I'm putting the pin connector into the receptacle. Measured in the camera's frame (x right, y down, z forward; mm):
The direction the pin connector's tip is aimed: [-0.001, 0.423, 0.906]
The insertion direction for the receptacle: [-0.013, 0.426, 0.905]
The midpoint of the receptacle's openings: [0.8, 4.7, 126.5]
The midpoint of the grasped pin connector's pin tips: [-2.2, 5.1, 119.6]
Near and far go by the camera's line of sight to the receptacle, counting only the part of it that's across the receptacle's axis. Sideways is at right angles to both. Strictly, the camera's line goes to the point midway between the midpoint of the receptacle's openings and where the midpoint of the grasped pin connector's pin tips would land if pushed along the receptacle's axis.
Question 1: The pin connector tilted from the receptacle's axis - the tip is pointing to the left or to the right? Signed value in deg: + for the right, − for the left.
1
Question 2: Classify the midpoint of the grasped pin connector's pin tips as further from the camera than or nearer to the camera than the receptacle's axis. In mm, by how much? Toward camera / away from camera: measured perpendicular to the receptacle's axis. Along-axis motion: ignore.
3.3 mm nearer
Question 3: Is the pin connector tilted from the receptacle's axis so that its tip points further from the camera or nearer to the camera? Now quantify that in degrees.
0°
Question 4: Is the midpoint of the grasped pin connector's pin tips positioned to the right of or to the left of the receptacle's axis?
left
